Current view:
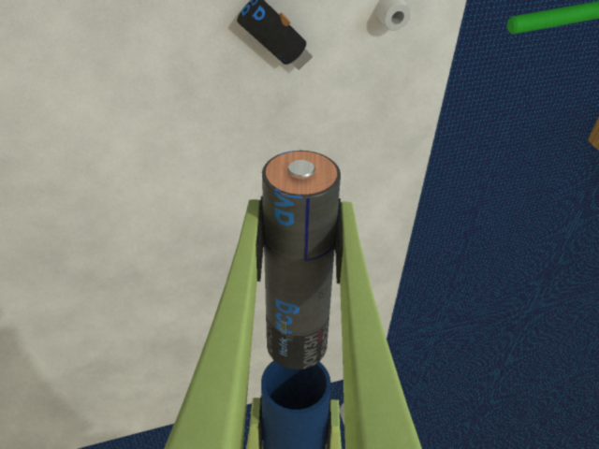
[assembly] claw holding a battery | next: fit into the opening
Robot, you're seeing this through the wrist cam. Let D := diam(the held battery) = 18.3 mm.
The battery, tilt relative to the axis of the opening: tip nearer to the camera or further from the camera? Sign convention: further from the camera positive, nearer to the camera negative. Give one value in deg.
0
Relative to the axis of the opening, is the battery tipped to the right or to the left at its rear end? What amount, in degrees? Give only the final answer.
0°
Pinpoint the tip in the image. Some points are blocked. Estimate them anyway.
(296, 344)
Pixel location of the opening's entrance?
(295, 382)
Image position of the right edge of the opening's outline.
(326, 383)
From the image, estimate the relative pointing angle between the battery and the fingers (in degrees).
90°
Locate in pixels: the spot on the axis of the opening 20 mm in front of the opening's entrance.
(296, 344)
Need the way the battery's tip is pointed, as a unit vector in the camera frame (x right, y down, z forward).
[-0.02, 0.75, 0.67]
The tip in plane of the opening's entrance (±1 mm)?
no
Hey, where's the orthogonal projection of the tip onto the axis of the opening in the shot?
(296, 344)
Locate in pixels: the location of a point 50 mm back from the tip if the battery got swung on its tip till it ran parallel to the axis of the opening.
(300, 220)
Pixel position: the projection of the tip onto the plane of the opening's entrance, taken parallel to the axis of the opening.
(295, 382)
